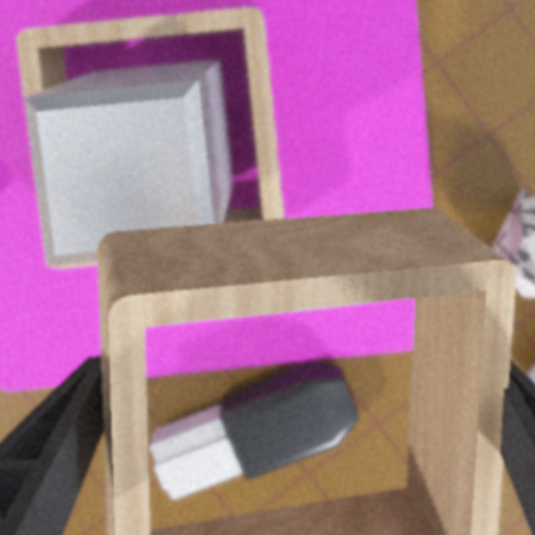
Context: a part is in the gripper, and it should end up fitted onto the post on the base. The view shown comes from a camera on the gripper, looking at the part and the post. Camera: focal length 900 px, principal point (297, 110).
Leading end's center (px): (277, 380)
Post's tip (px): (119, 177)
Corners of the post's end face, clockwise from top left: (36, 112), (183, 97), (199, 240), (55, 255)
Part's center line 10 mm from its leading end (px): (299, 424)
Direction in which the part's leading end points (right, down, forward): [-0.27, -0.21, 0.94]
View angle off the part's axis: 32 degrees

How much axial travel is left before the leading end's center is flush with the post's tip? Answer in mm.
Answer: Can't tell exactly when looking along the axis: about 5 to 19 mm. A look from the side would help.
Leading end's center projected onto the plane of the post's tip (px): (276, 338)

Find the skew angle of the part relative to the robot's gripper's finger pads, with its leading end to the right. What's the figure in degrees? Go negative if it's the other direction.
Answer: -16

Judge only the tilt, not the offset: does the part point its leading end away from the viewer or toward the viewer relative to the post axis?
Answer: Toward

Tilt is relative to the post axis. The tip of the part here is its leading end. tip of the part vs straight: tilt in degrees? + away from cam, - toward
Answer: -2°

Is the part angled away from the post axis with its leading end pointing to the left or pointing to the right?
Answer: Left

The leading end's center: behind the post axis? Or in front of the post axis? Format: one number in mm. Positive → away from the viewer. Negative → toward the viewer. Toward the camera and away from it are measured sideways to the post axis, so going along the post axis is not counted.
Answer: +15.7

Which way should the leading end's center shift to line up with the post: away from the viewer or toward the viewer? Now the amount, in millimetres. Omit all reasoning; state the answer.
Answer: 15.7 mm toward

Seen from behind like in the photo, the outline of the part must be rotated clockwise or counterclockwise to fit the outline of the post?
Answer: counterclockwise

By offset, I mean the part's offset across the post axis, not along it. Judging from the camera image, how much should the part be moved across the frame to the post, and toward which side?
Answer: 26.8 mm toward the left

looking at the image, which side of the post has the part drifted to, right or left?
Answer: right
